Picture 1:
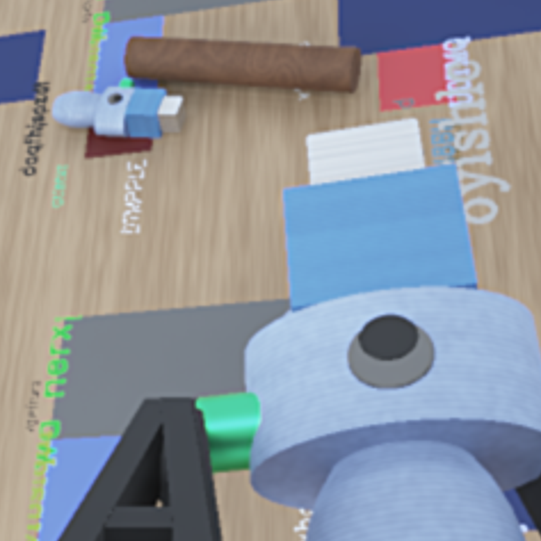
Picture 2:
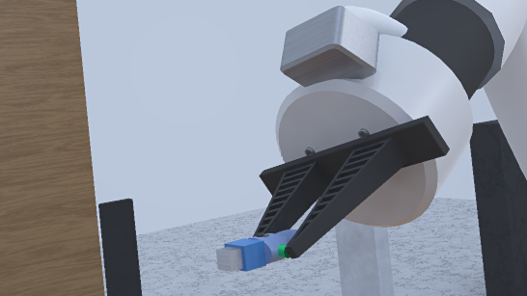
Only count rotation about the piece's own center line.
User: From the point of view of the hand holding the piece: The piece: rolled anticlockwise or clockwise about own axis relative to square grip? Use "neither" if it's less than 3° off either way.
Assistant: Anticlockwise

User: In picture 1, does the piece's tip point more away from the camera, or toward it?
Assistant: Away

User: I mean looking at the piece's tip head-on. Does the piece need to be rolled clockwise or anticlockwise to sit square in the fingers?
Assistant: Anticlockwise

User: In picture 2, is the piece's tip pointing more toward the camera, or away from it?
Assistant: Toward
